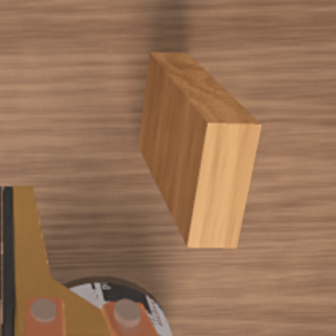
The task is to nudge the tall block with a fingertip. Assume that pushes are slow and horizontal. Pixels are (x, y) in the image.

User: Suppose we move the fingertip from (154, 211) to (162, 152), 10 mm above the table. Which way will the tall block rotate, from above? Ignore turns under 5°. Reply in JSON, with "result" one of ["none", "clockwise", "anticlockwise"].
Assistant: {"result": "none"}

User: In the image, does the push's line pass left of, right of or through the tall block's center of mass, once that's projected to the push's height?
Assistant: Through it

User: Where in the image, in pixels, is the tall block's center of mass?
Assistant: (187, 137)

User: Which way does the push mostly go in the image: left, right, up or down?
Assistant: up
